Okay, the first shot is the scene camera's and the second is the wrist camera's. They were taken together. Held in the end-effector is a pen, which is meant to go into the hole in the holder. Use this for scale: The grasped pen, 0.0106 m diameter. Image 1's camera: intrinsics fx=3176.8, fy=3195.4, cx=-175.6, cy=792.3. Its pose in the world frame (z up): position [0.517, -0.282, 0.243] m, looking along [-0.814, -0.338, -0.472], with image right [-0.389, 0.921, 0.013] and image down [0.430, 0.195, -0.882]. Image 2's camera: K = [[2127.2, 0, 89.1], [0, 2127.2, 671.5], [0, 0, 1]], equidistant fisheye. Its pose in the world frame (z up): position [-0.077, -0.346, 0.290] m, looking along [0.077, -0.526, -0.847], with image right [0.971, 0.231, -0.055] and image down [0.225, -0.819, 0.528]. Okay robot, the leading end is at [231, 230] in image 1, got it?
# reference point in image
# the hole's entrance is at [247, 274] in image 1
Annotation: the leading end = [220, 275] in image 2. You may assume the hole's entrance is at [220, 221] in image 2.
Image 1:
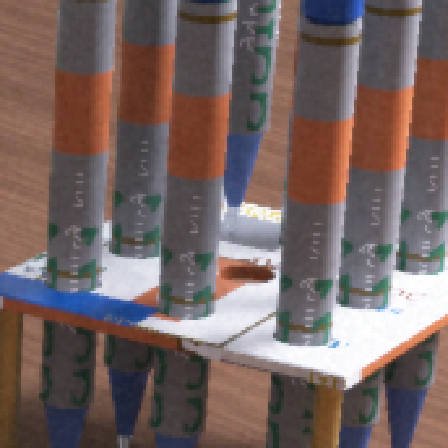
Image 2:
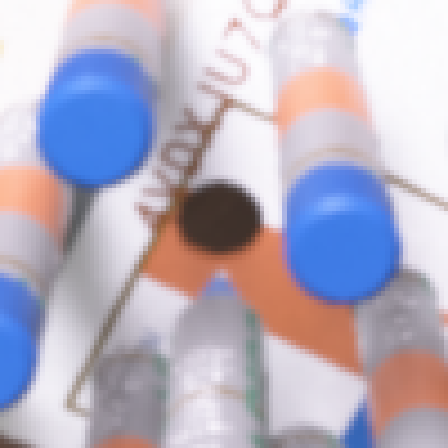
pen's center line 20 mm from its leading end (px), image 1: [240, 126]
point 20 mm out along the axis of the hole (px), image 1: [255, 172]
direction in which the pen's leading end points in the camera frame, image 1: [-0.03, 0.88, 0.47]
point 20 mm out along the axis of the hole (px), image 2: [220, 281]
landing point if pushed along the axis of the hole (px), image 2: [220, 249]
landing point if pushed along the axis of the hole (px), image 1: [228, 273]

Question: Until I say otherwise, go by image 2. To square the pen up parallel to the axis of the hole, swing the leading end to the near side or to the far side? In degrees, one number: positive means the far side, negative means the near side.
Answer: -1

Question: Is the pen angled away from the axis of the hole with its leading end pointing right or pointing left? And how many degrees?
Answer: 0 degrees

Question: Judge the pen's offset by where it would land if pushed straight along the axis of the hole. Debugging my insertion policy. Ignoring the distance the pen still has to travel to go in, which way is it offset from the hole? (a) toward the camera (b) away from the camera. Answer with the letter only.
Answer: b

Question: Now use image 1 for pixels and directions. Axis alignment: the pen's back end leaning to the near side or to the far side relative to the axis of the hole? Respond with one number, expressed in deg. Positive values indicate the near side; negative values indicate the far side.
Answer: 0
